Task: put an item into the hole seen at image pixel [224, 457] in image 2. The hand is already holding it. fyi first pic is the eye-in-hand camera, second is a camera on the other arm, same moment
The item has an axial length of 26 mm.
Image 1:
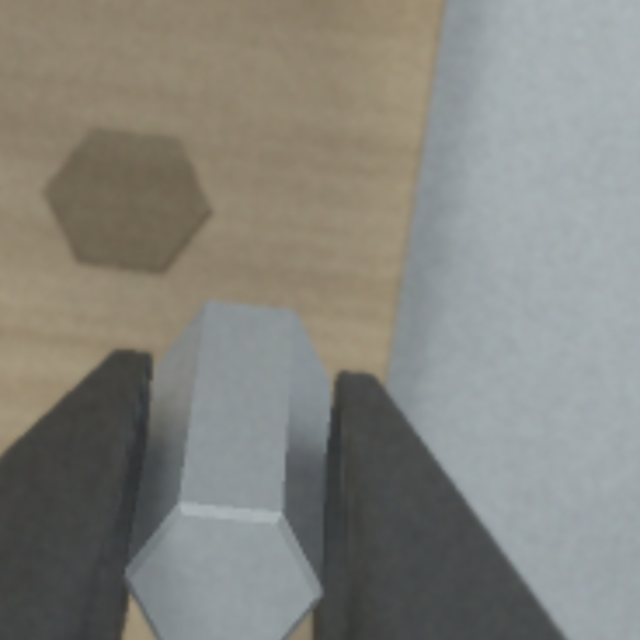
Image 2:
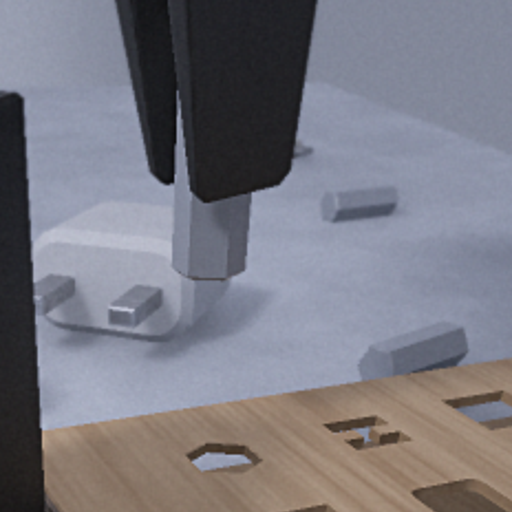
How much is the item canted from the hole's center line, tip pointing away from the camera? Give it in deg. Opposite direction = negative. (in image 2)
0
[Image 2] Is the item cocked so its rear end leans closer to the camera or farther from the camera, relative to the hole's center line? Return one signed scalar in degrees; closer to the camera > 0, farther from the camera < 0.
0
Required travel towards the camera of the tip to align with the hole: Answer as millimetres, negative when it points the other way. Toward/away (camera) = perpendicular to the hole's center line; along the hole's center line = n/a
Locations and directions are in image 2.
8.1
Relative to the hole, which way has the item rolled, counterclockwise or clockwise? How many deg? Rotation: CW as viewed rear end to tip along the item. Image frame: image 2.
Counterclockwise, 2°
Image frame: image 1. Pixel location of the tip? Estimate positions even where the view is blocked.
(244, 370)
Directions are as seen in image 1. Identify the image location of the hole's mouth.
(127, 203)
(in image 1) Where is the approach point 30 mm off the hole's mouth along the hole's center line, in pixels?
(83, 395)
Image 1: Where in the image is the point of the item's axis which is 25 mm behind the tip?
(223, 580)
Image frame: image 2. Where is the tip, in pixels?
(208, 271)
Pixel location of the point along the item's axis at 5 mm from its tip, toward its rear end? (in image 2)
(210, 233)
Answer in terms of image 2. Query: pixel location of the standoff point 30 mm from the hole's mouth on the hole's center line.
(241, 244)
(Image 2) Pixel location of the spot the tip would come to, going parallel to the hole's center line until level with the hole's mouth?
(198, 433)
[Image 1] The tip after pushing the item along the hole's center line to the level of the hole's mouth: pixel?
(259, 218)
